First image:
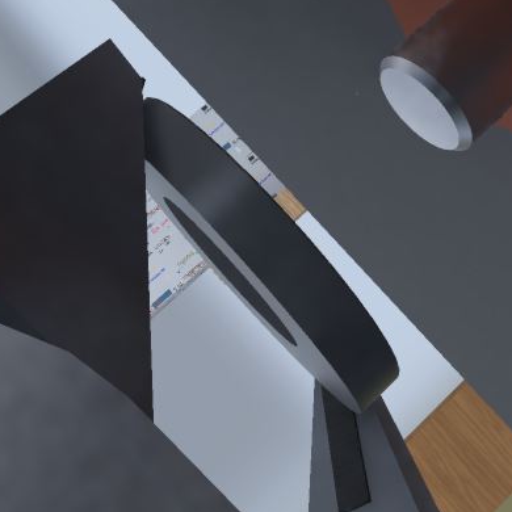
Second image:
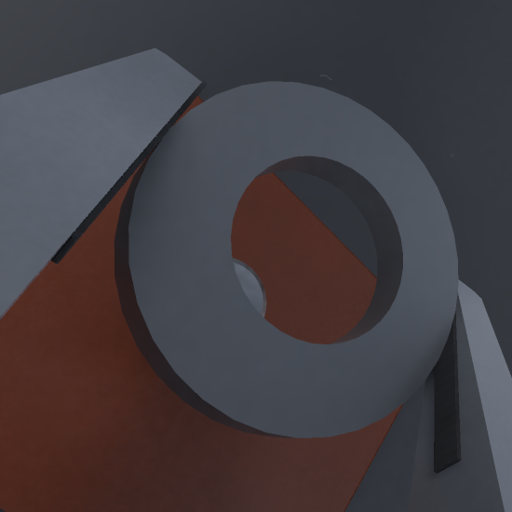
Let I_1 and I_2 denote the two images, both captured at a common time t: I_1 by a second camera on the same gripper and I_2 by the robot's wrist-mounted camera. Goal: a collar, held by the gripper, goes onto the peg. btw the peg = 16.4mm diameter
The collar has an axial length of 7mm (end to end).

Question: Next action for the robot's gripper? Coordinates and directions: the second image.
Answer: It's lined up and straight, so push it straight on.
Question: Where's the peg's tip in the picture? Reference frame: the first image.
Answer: (418, 109)
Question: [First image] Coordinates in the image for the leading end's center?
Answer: (266, 237)
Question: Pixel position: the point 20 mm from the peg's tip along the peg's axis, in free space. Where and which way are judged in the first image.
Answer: (309, 209)
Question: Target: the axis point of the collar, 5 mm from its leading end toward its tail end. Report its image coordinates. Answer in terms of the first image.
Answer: (238, 262)
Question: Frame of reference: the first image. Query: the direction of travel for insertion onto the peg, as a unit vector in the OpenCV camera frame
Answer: [0.74, -0.65, 0.16]
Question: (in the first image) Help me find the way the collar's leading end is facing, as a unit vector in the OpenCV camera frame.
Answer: [0.74, -0.65, 0.16]
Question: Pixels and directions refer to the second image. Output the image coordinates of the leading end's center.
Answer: (302, 256)
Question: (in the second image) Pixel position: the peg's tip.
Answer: (224, 300)
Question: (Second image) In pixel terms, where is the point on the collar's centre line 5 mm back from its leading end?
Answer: (320, 249)
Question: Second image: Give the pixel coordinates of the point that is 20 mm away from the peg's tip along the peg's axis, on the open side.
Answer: (275, 279)
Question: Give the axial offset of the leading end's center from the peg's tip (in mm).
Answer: 26.3 mm
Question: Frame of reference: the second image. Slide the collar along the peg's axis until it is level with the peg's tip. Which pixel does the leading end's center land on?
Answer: (231, 288)
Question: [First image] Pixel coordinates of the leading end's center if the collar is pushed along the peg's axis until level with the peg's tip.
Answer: (408, 108)
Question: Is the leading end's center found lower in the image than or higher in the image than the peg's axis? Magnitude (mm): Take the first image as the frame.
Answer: higher, 1.0 mm
